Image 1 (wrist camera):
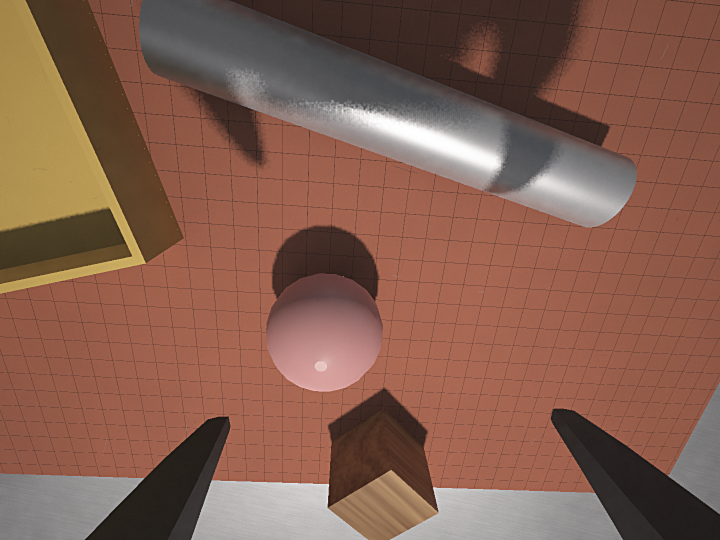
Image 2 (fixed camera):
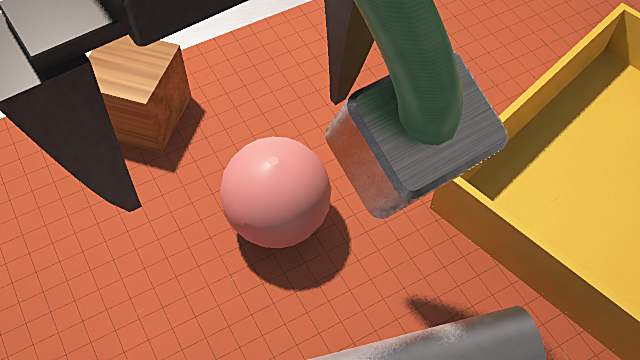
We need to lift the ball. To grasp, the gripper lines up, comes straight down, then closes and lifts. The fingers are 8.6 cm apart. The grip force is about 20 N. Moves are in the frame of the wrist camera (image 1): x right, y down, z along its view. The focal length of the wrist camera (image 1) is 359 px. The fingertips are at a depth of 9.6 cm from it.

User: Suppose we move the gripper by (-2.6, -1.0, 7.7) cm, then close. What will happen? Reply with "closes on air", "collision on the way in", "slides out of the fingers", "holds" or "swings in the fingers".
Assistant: holds

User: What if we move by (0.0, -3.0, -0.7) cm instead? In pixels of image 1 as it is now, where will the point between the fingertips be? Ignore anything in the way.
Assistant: (394, 308)

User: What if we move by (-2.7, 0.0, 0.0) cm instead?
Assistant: (290, 417)
